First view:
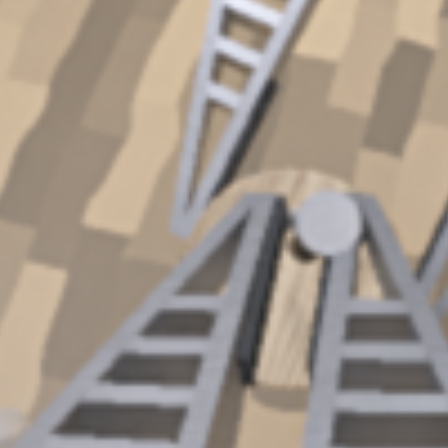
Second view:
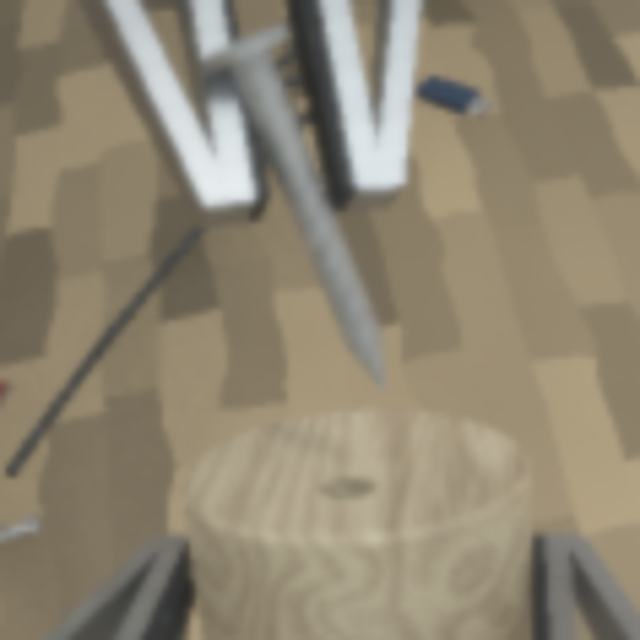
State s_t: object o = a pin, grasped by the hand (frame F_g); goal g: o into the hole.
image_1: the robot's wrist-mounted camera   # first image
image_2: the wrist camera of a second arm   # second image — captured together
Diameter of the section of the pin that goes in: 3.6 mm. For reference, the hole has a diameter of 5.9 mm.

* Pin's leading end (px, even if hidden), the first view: (277, 220)
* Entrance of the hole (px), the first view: (304, 246)
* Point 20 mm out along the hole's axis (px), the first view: (288, 250)
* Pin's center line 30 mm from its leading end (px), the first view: (319, 222)
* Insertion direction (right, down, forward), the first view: [0.03, -0.01, 1.00]
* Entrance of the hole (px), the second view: (347, 487)
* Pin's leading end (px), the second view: (383, 388)
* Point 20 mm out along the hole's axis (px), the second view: (336, 296)
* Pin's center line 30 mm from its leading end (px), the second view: (266, 100)
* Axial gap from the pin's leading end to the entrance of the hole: 11.4 mm
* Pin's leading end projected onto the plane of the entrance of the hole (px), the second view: (389, 497)
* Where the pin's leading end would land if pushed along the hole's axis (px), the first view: (287, 220)
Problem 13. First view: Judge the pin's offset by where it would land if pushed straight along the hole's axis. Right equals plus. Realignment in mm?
3.0 mm
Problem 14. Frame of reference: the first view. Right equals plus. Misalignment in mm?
-3.0 mm
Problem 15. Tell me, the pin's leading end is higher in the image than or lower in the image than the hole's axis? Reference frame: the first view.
Higher
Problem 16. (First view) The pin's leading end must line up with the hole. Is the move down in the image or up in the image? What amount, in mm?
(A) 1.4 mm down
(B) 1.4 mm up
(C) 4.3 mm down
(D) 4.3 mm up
C
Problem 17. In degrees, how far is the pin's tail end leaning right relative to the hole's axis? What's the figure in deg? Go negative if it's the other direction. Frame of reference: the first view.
+19
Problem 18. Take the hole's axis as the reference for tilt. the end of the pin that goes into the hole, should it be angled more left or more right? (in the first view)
right
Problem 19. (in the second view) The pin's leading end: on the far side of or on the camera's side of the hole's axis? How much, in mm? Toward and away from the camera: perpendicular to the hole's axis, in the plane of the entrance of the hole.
Camera's side, 3.2 mm
